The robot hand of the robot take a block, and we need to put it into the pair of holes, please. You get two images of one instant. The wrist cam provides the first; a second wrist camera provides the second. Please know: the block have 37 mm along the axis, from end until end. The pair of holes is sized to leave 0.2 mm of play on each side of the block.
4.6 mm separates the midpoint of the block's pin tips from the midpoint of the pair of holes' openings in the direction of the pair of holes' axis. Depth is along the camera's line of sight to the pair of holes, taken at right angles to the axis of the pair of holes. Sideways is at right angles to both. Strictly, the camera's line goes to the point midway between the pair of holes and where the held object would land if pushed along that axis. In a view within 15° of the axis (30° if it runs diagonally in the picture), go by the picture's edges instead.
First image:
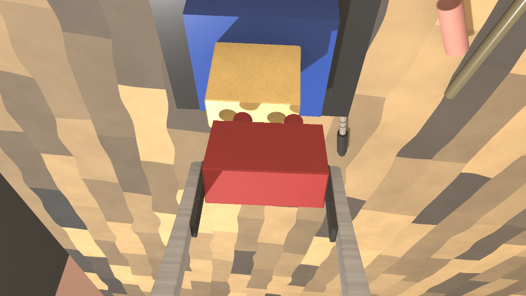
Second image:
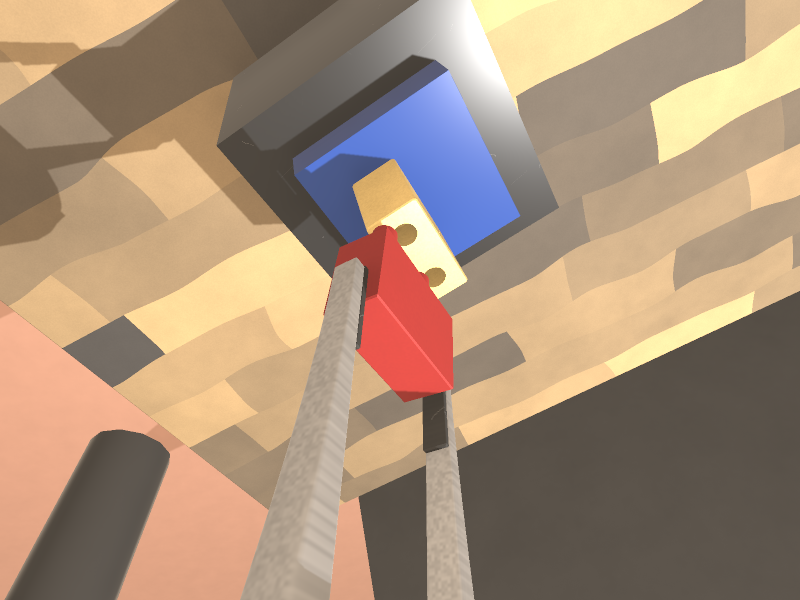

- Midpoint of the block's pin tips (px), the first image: (268, 120)
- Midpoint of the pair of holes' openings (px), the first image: (252, 116)
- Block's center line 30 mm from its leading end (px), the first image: (265, 173)
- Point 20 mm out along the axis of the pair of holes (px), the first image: (248, 159)
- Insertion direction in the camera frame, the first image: [0.06, -0.82, 0.57]
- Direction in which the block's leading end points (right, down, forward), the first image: [0.04, -0.61, 0.79]
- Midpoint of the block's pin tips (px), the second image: (401, 257)
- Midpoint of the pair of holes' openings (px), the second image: (420, 256)
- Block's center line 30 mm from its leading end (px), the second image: (394, 332)
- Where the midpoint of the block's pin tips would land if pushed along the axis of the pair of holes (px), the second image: (398, 249)
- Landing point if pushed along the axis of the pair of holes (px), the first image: (268, 110)

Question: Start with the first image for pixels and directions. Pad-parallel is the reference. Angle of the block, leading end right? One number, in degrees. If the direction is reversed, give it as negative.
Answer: +1

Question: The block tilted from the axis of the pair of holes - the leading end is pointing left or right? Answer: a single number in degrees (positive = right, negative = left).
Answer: 0

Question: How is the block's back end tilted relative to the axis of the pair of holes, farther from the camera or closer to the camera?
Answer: Closer

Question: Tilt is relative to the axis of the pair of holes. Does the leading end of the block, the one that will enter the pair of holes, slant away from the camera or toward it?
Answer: away

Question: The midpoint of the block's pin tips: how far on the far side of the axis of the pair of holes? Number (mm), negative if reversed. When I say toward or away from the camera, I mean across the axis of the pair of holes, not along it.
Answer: -4.4

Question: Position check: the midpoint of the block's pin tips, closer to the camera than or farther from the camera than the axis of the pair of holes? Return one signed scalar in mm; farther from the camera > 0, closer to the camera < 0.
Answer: -4.4

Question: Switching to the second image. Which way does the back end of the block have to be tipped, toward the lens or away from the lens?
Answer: Toward the lens

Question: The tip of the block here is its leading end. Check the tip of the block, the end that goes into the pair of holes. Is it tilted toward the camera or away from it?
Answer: Toward the camera

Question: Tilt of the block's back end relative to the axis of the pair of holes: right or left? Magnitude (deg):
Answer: Left, 17 degrees

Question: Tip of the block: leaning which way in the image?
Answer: Right
